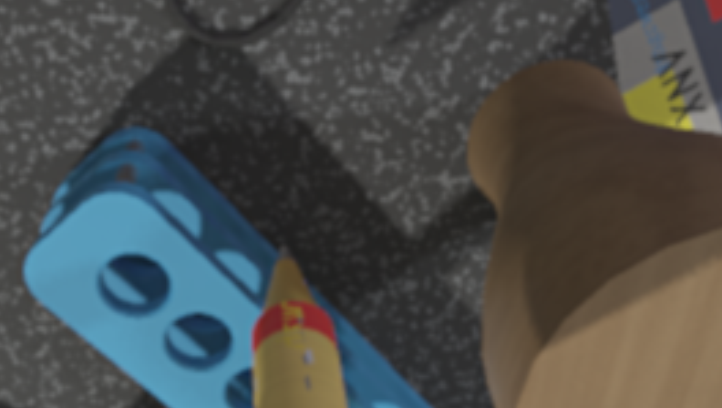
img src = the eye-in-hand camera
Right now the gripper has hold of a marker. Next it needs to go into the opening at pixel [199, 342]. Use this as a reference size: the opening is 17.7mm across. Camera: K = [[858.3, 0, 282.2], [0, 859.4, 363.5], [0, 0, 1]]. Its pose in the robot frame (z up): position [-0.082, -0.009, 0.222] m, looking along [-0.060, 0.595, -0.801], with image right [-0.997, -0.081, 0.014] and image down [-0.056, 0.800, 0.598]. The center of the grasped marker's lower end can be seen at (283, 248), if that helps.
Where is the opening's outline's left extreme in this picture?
(165, 341)
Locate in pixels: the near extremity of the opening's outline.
(199, 314)
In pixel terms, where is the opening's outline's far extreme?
(198, 369)
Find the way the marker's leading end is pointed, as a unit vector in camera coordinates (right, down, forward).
[-0.05, -0.62, 0.79]
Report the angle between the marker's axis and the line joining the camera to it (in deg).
31
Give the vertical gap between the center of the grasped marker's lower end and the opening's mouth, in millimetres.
10.3
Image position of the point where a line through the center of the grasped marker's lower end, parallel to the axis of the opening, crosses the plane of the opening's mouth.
(283, 227)
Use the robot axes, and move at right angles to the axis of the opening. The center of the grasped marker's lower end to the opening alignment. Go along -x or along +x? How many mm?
19.0 mm +x
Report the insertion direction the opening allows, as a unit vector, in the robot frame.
[0.00, 0.00, -1.00]
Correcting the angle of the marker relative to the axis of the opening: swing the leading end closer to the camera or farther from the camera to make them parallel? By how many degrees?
1° farther
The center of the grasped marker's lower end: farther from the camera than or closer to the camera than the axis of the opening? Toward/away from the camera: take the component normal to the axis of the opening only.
closer
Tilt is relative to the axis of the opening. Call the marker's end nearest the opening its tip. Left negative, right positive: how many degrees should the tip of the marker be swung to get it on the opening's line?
2°
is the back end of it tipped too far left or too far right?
right
